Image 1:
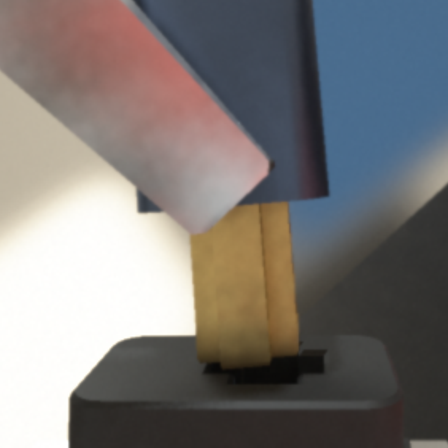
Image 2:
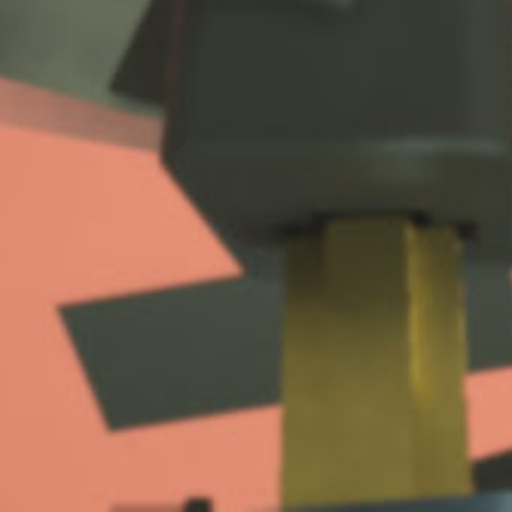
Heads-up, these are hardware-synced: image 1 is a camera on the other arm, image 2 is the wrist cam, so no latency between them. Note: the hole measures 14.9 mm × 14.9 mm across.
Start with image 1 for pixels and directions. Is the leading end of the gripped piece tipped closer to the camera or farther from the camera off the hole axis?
closer

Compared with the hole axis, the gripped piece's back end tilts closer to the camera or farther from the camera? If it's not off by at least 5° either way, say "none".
none

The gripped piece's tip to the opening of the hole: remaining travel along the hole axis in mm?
1 mm

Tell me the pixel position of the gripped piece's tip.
(250, 352)

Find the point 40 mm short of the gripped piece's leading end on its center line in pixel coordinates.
(229, 56)

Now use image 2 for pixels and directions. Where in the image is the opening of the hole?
(378, 237)

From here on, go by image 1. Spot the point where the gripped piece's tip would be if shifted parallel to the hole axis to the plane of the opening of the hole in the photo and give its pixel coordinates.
(250, 361)

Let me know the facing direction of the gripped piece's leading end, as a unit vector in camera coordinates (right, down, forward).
[0.08, 0.99, -0.13]

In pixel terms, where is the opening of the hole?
(268, 361)

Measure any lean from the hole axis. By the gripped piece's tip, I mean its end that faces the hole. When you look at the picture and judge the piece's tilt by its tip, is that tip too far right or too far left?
The tip is too far right.

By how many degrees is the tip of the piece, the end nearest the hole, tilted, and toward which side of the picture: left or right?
5° to the right

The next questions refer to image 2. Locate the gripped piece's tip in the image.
(374, 244)

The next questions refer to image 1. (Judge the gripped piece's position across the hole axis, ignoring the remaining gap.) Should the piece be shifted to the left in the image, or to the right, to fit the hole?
It should be shifted to the right.

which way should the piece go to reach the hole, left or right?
right

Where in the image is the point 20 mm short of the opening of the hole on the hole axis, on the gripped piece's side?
(269, 208)

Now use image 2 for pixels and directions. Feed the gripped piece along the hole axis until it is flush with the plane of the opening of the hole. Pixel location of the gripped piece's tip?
(375, 230)

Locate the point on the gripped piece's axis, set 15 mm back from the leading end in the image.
(377, 453)
